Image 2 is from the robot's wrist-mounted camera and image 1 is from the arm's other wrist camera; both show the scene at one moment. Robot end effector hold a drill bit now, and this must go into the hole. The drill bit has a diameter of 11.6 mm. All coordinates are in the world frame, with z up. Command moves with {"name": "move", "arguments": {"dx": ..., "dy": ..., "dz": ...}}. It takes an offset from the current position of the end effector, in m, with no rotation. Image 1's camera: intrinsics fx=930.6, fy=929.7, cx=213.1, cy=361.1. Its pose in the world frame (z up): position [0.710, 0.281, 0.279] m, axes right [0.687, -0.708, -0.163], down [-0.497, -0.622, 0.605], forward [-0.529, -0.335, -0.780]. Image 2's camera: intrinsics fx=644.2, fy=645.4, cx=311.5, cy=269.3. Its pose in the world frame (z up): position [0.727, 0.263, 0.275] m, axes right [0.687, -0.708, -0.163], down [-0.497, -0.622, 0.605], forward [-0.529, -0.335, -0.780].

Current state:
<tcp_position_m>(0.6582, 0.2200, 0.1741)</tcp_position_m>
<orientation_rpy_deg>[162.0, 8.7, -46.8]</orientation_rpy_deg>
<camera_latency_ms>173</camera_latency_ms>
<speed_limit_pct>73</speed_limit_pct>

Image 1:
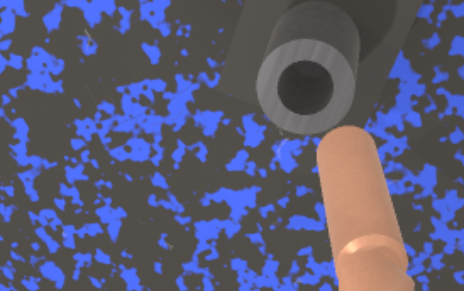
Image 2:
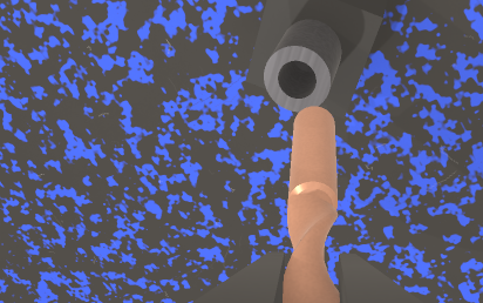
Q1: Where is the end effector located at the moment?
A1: (0.6582, 0.2200, 0.1741)

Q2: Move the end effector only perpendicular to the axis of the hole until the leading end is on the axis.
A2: {"name": "move", "arguments": {"dx": -0.0070, "dy": 0.0078, "dz": 0.0000}}

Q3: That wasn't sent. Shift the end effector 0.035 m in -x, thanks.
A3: {"name": "move", "arguments": {"dx": -0.0350, "dy": 0.0000, "dz": 0.0000}}
